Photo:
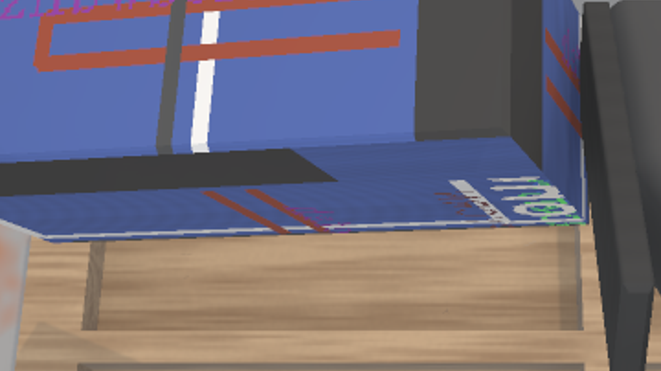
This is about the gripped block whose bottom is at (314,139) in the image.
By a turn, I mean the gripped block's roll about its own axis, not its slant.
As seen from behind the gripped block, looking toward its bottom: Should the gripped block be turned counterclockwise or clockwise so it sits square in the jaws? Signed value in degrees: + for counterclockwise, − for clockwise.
1
